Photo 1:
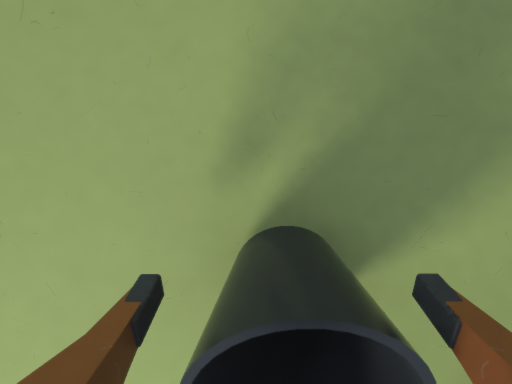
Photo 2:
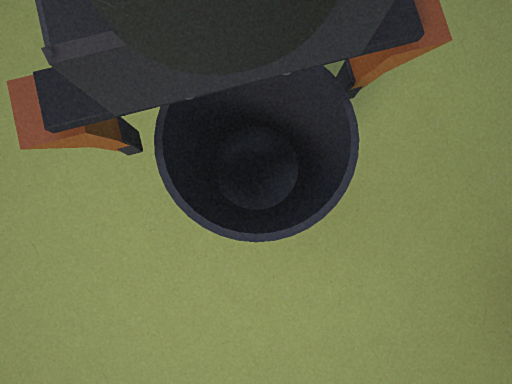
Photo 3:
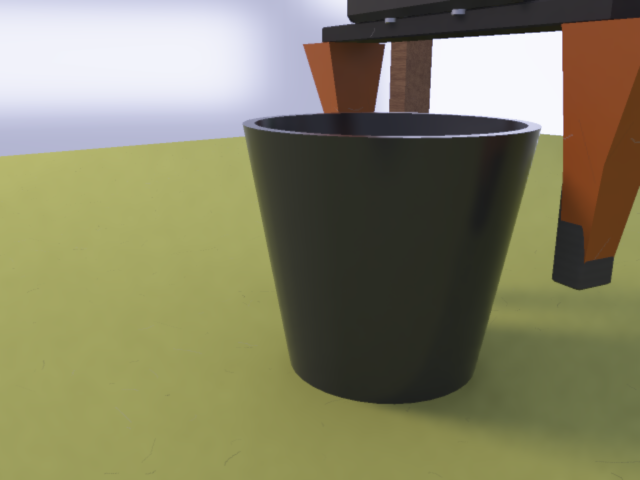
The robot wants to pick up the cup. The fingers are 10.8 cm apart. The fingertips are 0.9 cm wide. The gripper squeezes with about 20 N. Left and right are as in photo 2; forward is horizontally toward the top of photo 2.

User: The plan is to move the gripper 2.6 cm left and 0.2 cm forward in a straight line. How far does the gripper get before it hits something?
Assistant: About 1.6 cm
